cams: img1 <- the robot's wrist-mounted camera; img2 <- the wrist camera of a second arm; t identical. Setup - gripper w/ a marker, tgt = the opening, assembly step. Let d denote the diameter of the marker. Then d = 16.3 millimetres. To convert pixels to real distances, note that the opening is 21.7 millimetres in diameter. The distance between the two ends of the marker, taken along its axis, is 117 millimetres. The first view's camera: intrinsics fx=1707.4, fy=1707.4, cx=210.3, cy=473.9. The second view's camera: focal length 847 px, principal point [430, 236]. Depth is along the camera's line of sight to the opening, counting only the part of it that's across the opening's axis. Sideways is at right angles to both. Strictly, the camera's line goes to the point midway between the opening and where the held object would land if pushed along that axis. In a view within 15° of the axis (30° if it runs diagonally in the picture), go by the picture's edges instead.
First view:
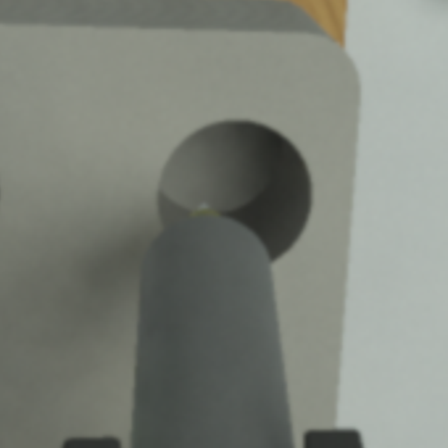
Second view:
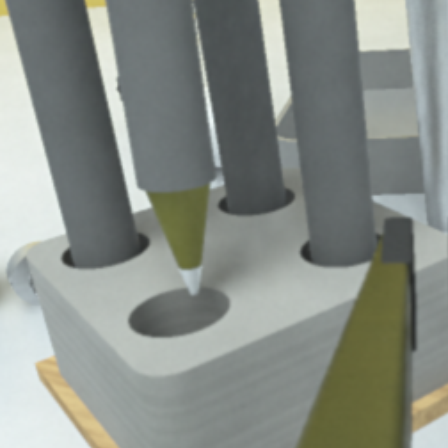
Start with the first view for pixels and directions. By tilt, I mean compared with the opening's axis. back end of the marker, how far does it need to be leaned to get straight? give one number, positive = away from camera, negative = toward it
-2.6°
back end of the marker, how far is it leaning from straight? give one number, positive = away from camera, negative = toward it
+2.6°
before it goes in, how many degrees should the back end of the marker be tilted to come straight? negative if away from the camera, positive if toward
+2.6°
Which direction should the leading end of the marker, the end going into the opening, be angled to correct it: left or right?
left
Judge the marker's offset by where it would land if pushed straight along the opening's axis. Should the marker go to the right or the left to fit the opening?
It should go to the right.
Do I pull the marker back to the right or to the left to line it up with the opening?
right
